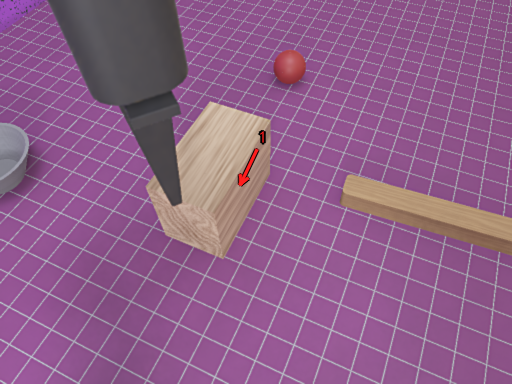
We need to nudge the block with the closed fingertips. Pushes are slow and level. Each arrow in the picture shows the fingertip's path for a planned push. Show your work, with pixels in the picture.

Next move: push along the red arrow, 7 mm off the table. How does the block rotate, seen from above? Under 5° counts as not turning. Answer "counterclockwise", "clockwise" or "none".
Center of mass: (216, 179)
Path: (256, 150) to (240, 184)
Looking along the push, its line passes 13 mm left of the center of mass.
Pushing on the left turns it clockwise.
Answer: clockwise
